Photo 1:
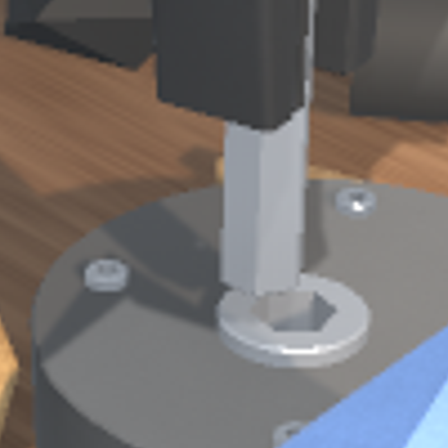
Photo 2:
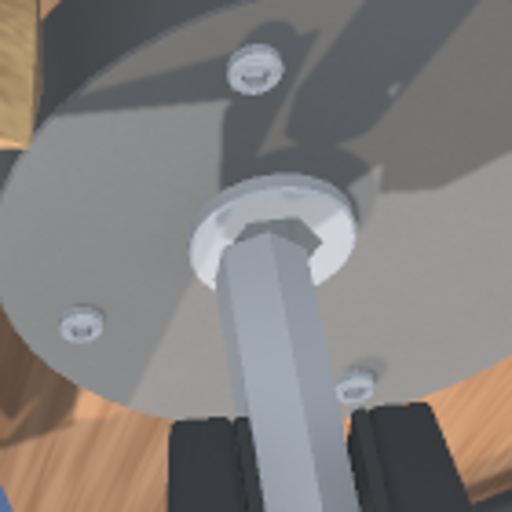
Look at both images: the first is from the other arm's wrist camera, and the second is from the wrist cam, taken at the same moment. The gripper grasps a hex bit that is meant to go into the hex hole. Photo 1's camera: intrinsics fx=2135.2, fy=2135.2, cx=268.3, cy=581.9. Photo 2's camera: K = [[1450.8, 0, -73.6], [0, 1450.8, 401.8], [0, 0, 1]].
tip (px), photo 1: (261, 278)
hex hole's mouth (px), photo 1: (293, 310)
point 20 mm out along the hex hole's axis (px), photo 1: (301, 154)
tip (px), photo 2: (259, 260)
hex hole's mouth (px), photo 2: (273, 248)
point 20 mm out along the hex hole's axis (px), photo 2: (301, 396)
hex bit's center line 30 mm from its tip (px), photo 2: (302, 501)
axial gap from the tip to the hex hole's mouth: 4.3 mm
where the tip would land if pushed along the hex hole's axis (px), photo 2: (253, 230)
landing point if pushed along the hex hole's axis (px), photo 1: (260, 310)
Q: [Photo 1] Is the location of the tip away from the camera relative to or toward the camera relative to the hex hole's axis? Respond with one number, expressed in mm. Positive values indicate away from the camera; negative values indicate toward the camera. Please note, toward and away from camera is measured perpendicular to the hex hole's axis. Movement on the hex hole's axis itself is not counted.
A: -0.5
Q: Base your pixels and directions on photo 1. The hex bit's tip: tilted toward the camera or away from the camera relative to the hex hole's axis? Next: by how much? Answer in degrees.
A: 0 degrees
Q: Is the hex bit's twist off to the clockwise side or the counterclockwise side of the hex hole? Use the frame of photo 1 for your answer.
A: counterclockwise
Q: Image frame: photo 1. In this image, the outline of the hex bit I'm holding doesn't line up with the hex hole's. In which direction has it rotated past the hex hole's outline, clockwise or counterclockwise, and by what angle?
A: Counterclockwise, 18°.
